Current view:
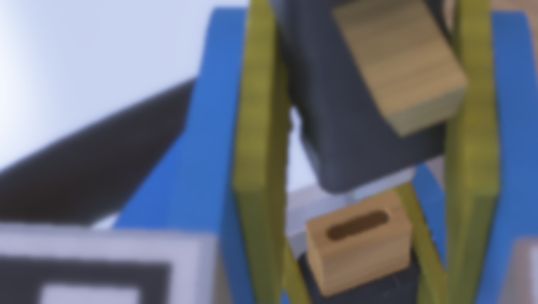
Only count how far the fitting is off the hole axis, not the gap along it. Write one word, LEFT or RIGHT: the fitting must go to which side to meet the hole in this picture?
LEFT
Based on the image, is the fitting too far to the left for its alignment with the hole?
No
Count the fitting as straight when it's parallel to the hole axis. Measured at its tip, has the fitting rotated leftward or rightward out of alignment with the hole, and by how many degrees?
Rightward, 5°
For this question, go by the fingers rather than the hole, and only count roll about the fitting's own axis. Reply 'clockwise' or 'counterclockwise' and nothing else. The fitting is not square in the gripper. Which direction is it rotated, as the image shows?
counterclockwise
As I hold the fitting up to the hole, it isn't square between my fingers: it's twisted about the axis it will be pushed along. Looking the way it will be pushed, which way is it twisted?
Counterclockwise
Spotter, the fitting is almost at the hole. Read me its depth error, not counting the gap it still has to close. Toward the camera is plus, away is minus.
+1.6 mm
